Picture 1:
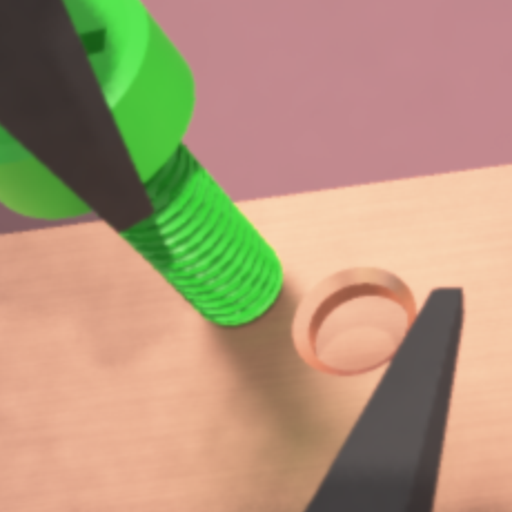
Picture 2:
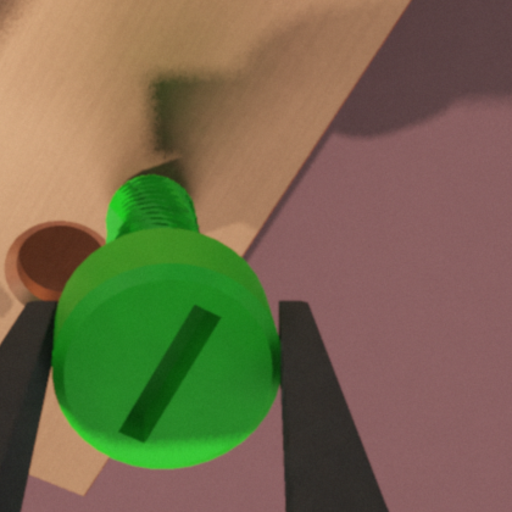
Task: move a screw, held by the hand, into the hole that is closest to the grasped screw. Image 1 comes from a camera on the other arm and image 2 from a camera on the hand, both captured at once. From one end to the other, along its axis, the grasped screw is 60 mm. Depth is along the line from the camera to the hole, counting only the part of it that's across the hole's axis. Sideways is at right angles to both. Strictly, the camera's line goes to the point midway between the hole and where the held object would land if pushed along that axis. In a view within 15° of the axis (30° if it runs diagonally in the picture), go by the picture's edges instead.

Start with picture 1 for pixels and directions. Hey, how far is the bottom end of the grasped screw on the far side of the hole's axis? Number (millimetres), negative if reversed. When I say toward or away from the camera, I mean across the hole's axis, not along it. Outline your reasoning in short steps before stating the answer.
Picture 1: tip at (240, 285), hole at (354, 319)
Picture 2: tip at (150, 215), hole at (61, 270)
Let g be the gap along the axis, d the offset away from picture 1's camera, and s the offset to the right in picture 1
s ≈ -13.1 mm
In picture 1 it looks 13.6 mm out along the axis: 0.56 g + 0.83 d + 0.05 s = 13.6
In picture 2 it looks 14.3 mm across the axis (right is positive): 1.0 d + 0.1 s = 14.3
Solving: g = 2.3 mm, d = 15.6 mm
Answer: 15.6

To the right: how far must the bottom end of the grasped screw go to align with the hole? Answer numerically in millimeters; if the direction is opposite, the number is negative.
13.1

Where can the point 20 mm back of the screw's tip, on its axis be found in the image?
(182, 222)

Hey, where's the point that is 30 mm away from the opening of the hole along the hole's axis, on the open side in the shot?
(302, 216)

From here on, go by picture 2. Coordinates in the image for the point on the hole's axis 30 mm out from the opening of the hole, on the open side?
(50, 363)

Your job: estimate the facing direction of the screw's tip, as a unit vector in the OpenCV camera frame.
[-0.11, -0.37, 0.92]

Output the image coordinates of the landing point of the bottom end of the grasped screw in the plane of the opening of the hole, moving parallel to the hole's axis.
(150, 209)

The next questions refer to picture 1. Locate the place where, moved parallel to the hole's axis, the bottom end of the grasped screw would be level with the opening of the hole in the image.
(245, 292)

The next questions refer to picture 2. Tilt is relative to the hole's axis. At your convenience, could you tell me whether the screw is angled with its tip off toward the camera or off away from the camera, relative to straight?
Away

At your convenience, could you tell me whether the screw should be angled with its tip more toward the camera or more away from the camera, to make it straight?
Toward
